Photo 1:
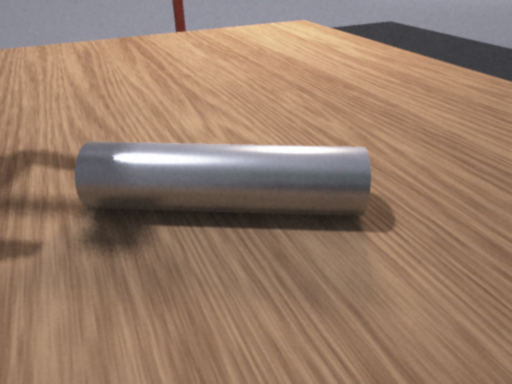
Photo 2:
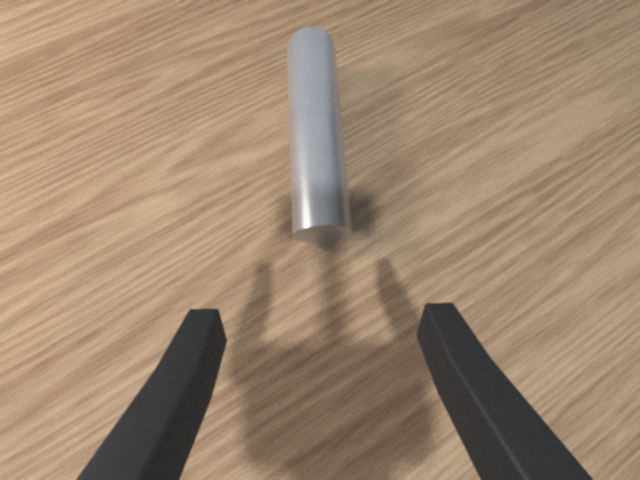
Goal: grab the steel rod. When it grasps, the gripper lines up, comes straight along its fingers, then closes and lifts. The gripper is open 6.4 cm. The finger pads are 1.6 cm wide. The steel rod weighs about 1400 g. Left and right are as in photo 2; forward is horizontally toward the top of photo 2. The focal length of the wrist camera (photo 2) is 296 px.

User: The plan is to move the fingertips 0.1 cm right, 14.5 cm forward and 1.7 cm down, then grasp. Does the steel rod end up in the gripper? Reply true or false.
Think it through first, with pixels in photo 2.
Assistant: Open fingertips: (260, 33) and (383, 33)
Their height above the table: 8.4 cm
Way in: clear.
Between the pads: nothing. They close 5.2 cm to the side of it.
Answer: false

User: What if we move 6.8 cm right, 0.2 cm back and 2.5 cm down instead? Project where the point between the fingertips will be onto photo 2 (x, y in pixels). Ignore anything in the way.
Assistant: (488, 330)

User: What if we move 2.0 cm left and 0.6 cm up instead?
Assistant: (257, 323)

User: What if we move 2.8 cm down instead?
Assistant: (320, 324)

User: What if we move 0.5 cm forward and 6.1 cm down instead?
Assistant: (319, 315)
